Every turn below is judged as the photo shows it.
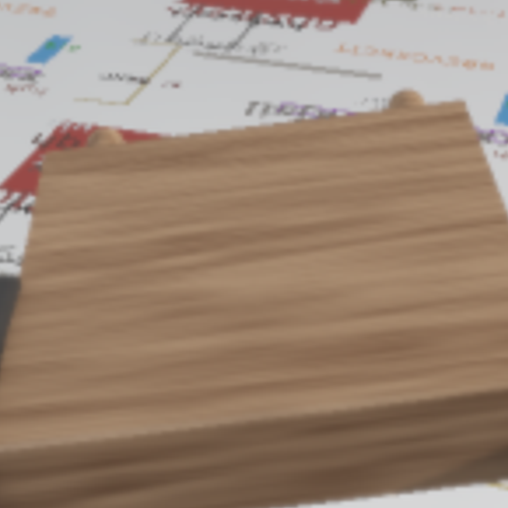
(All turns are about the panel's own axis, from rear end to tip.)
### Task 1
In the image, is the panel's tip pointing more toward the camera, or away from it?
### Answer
away
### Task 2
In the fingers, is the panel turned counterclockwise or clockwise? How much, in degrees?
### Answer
counterclockwise, 8°
